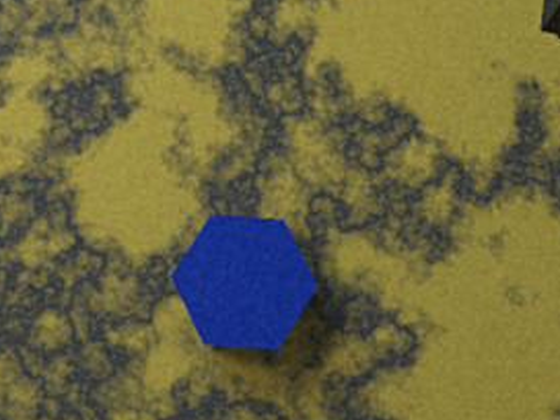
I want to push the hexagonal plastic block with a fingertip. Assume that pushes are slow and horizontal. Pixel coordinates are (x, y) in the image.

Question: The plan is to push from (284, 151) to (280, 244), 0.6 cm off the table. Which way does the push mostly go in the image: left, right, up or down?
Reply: down

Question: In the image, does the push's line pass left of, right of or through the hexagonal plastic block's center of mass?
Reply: Right of it

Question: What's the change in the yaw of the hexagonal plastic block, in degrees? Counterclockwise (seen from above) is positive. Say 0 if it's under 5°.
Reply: -17
